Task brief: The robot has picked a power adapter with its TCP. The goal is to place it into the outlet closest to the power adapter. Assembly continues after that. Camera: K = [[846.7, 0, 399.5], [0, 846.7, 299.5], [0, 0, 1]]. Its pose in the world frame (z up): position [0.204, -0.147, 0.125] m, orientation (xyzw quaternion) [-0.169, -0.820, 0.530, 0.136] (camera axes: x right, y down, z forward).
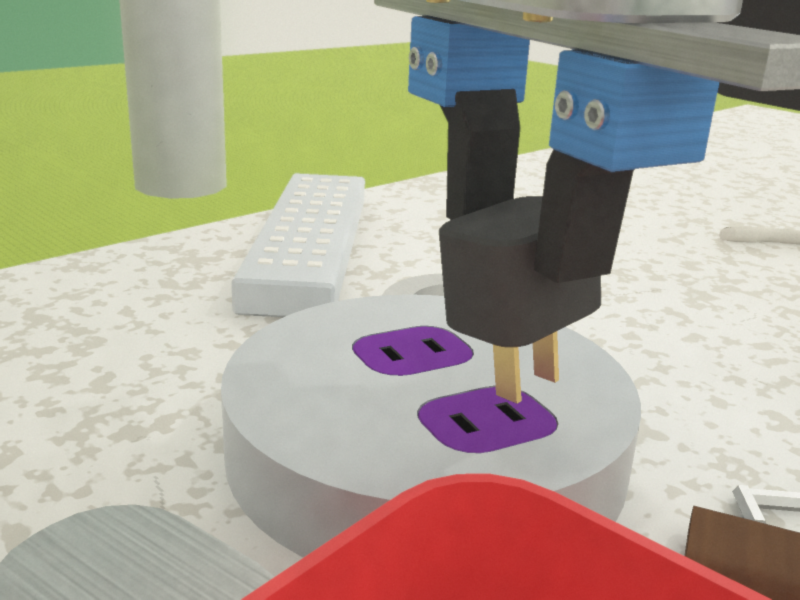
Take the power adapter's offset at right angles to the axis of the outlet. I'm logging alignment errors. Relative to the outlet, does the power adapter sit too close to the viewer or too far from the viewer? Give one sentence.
It sits too close to the viewer.
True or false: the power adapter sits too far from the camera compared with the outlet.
False
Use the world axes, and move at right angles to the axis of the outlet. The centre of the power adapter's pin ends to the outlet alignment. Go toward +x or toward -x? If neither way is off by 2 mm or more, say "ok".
+x
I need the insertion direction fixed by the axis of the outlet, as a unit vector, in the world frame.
[0.00, 0.00, -1.00]
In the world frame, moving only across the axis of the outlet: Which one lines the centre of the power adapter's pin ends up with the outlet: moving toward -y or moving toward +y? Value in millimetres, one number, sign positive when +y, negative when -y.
-5
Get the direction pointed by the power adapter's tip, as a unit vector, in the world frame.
[-0.11, 0.10, -0.99]
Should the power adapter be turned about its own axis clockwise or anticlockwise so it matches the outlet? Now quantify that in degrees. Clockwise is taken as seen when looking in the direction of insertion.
13° clockwise
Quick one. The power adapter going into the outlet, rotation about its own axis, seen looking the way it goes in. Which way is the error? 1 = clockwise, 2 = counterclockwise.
2
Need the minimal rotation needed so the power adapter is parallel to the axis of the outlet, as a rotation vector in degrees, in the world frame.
[-6, -6, 0]
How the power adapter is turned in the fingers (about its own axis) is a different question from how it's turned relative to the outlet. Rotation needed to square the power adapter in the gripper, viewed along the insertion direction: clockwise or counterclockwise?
Clockwise
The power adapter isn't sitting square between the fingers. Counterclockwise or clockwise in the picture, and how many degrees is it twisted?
Counterclockwise, 14°
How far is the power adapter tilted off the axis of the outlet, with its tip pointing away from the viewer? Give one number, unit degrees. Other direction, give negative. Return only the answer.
-1
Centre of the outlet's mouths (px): (487, 417)
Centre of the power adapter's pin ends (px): (528, 388)
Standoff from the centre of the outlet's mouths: 9 mm
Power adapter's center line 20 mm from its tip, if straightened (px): (537, 308)
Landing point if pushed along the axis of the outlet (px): (523, 423)
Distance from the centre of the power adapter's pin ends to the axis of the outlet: 9 mm
